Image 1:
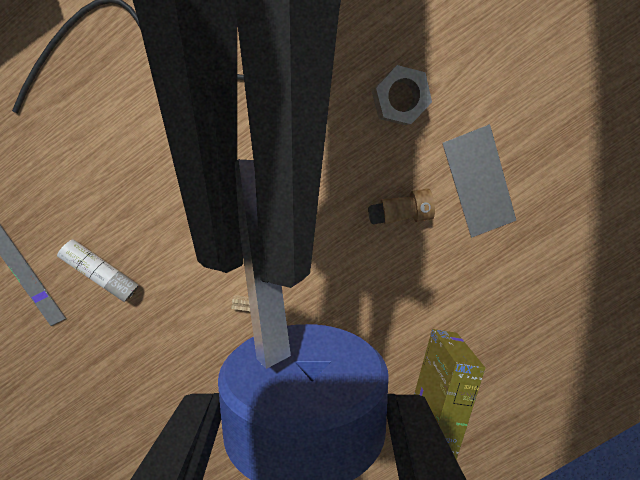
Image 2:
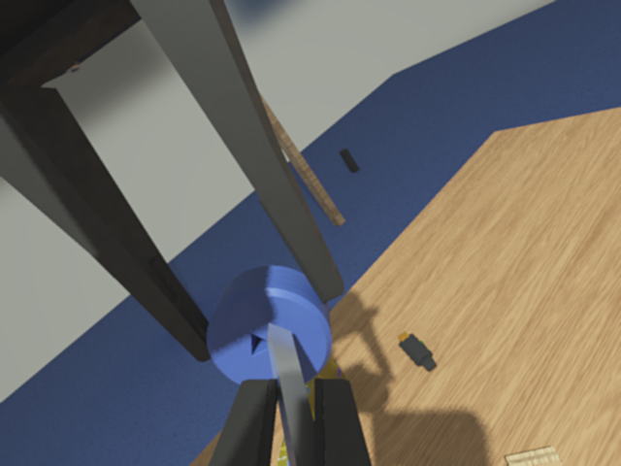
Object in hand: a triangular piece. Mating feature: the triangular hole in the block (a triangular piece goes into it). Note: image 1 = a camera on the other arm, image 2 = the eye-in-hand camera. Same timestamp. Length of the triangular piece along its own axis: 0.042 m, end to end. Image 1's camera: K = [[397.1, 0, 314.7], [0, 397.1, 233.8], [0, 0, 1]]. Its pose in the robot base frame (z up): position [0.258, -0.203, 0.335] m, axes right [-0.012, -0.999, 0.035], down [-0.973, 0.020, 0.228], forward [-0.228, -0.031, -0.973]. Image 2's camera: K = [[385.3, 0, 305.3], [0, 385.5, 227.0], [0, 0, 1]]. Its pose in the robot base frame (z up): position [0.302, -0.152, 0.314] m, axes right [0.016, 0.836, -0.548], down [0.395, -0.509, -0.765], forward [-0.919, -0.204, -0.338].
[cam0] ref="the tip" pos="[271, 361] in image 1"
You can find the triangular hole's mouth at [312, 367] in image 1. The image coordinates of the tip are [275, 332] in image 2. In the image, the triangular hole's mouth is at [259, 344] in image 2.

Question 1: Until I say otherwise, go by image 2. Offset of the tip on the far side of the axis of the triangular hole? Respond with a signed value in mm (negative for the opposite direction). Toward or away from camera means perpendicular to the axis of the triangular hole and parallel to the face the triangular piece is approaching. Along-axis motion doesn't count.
-8
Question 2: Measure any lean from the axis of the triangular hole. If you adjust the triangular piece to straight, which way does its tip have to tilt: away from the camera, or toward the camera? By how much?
Away from the camera, 7 degrees
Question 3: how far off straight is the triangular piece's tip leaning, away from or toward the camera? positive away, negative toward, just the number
-7°
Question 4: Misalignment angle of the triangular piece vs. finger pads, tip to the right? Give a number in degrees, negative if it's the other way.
-13
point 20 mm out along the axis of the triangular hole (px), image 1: [311, 284]
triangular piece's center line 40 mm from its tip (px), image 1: [246, 171]
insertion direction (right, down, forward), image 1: [0.01, 0.96, 0.28]
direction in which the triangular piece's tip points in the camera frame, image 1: [0.13, 0.99, 0.03]
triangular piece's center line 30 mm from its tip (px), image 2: [296, 431]
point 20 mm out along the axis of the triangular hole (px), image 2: [249, 395]
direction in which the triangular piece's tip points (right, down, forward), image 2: [-0.22, -0.49, 0.85]
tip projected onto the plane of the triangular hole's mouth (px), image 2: [276, 323]
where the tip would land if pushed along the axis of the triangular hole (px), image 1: [272, 378]
